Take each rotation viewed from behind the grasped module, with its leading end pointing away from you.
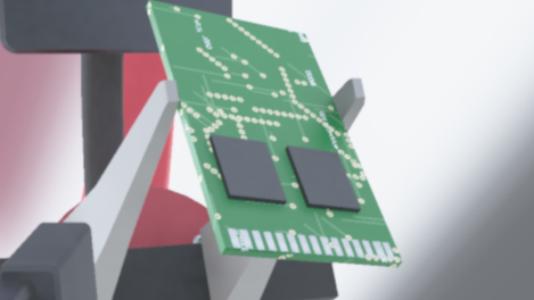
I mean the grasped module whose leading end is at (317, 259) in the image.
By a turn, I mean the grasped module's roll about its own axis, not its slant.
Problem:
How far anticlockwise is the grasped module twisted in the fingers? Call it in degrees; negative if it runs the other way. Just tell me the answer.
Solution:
13
